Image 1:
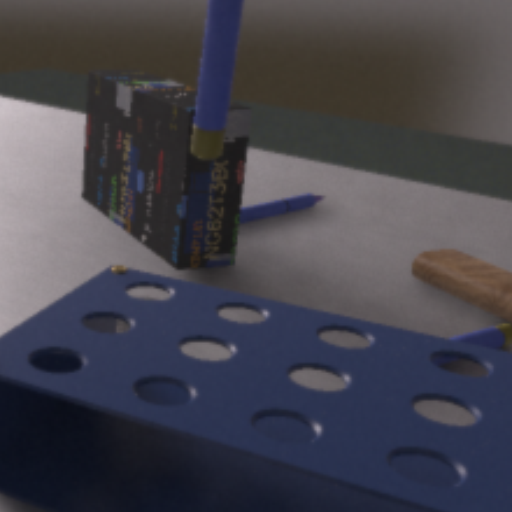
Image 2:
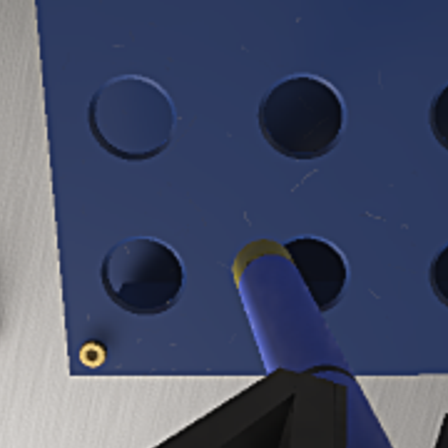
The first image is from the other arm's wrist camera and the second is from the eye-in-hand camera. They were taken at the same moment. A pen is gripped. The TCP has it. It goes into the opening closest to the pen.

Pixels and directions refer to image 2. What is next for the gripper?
Swing the pen's tail end 10.9 deg to the left and 10.1 deg further from the camera, pivoting on its leading end. Move the pen 6.8 mm nearer to the camera. Then slide it straight in.
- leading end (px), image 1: [206, 154]
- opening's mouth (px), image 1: [206, 347]
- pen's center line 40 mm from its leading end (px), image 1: [224, 16]
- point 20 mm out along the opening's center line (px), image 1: [213, 285]
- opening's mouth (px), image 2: [302, 116]
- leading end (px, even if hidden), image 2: [262, 266]
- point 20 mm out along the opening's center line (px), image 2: [294, 147]
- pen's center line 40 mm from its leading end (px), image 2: [303, 361]
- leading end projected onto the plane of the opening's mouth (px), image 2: [294, 149]
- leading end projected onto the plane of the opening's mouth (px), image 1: [188, 340]
